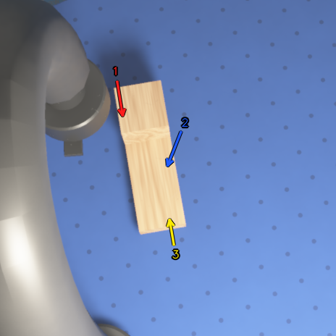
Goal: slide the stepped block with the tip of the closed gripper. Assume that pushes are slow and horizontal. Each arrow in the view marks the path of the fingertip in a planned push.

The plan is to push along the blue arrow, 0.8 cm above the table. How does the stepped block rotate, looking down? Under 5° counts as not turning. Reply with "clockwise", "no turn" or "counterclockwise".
clockwise

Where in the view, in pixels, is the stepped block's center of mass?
(147, 141)

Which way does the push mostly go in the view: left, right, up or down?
down
